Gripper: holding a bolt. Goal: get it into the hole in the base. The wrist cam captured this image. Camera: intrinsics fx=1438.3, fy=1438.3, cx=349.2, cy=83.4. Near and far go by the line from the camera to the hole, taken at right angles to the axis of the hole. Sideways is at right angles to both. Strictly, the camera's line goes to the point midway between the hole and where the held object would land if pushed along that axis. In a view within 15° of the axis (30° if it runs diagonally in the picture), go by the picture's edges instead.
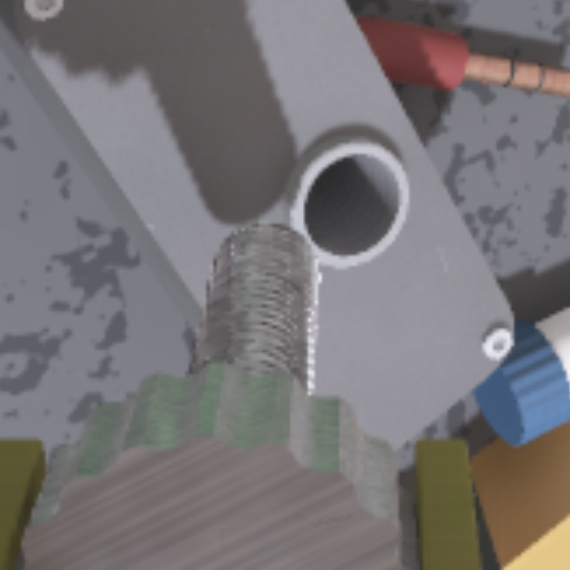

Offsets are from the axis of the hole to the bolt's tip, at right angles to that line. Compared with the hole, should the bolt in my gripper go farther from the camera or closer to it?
It should go farther from the camera.
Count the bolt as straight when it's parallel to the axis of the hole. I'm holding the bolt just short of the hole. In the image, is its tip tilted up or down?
Up
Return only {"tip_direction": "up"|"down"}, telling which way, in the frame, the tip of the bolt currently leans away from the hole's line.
{"tip_direction": "up"}
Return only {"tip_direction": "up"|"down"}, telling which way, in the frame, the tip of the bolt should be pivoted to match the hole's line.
{"tip_direction": "down"}
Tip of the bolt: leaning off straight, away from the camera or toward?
Away
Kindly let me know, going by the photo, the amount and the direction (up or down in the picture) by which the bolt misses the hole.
Down, 15.8 mm
